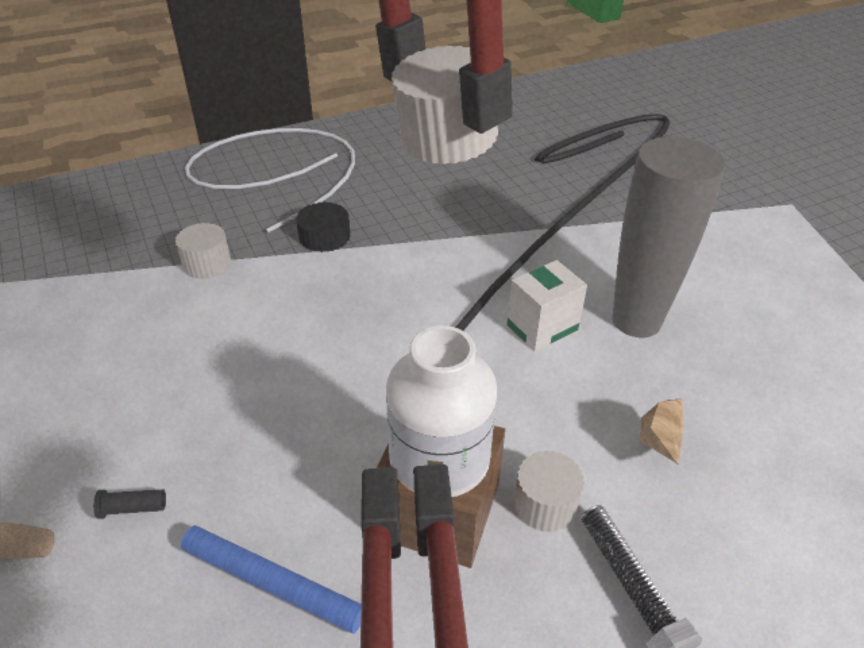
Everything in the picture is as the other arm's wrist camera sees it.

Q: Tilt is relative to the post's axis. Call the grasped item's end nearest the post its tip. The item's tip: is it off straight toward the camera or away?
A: Away, by 4.2°.

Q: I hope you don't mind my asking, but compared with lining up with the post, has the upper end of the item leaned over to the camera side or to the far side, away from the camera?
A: Camera side

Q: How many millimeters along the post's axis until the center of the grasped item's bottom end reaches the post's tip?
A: 77.0 mm

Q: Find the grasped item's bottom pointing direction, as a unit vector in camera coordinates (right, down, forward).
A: [0.09, 0.67, 0.73]

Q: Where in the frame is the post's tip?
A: (442, 347)

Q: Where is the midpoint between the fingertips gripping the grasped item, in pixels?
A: (444, 96)

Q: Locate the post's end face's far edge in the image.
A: (443, 325)

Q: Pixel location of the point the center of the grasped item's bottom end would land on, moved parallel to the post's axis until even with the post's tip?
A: (444, 318)

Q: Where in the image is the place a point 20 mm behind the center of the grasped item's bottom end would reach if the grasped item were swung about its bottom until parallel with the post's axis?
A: (451, 72)

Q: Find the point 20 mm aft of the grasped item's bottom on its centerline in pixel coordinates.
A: (443, 75)

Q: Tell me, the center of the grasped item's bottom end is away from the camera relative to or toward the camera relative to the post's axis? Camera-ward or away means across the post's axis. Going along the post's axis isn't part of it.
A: Away
